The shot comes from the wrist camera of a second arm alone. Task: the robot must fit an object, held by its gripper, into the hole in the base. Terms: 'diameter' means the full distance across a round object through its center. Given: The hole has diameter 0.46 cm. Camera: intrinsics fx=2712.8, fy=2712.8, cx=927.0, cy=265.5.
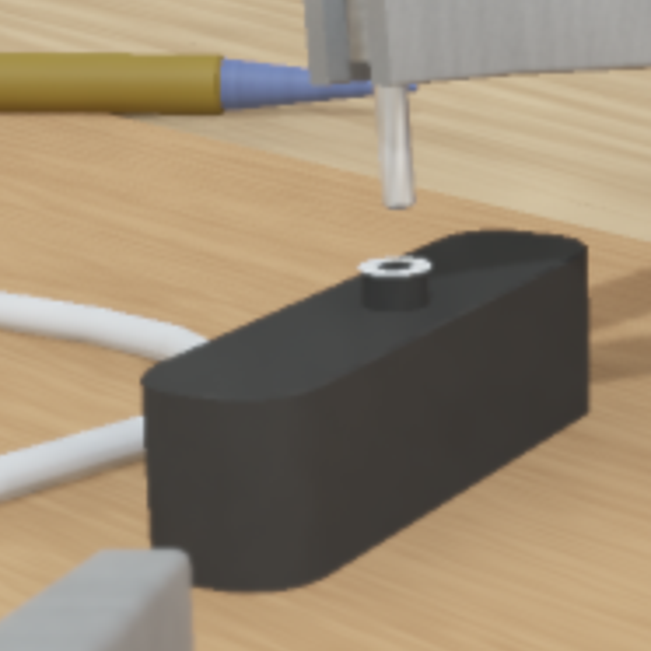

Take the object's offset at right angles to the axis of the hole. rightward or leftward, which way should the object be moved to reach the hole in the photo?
leftward

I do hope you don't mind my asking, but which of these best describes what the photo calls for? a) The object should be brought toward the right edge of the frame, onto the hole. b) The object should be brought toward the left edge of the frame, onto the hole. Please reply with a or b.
b

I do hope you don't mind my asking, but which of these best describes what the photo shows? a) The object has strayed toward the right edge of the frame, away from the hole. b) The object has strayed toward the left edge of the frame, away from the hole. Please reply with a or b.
a

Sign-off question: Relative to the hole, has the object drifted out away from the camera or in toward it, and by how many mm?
In toward the camera, 3.0 mm

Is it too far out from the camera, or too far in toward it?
Too far in toward the camera, 3.0 mm.

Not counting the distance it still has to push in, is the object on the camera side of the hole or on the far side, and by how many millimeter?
On the camera side, 3.0 mm.
